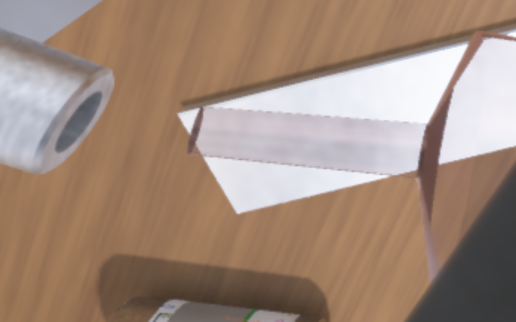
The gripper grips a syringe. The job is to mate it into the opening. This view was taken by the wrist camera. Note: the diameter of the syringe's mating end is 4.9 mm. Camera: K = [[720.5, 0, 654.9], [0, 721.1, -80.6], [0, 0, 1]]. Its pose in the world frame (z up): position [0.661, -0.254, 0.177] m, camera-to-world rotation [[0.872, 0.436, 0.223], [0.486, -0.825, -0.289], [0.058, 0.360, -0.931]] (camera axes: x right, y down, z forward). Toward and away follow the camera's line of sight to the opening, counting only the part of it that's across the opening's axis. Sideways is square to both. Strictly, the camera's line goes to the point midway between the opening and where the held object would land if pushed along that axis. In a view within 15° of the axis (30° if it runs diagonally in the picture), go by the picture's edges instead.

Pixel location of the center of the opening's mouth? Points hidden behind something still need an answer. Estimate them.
[79, 121]
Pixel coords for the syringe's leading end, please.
[195, 130]
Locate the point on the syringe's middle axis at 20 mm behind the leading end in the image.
[437, 152]
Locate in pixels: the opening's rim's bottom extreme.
[57, 153]
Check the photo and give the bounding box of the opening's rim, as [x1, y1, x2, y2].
[55, 91, 102, 153]
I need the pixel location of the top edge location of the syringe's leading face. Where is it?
[202, 106]
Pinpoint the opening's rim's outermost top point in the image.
[100, 91]
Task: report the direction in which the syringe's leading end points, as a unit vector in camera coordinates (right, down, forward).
[-0.92, -0.20, -0.34]
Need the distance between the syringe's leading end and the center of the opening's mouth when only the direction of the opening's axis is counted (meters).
0.0088 m
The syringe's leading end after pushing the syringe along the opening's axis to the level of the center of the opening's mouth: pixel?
[86, 90]
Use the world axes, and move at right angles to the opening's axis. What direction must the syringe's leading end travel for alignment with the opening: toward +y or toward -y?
-y
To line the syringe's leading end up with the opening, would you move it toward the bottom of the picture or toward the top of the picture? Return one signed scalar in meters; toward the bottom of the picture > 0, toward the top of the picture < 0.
+0.0023
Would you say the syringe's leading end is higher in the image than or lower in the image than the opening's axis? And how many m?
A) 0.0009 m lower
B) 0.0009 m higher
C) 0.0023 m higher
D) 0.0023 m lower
C
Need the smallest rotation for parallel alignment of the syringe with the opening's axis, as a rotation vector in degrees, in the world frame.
[0, -11, -11]
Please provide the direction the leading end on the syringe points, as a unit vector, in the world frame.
[-0.96, -0.18, 0.19]
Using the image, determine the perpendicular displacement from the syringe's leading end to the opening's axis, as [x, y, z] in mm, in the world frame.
[0.0, -4.0, -0.6]
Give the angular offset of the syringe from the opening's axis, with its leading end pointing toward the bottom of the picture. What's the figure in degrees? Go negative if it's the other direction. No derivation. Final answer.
+15.3
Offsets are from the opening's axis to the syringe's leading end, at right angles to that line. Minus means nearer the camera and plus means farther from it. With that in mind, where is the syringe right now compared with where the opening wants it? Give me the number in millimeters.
-3.3 mm
